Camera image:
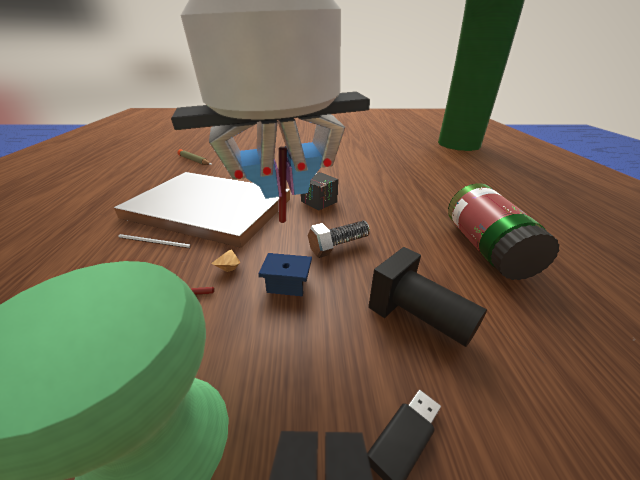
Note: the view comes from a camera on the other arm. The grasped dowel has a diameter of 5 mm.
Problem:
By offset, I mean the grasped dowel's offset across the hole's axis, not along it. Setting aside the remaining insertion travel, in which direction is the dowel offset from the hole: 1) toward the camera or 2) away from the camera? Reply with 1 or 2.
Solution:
2

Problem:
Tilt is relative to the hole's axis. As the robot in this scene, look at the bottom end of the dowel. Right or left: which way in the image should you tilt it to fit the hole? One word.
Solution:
right
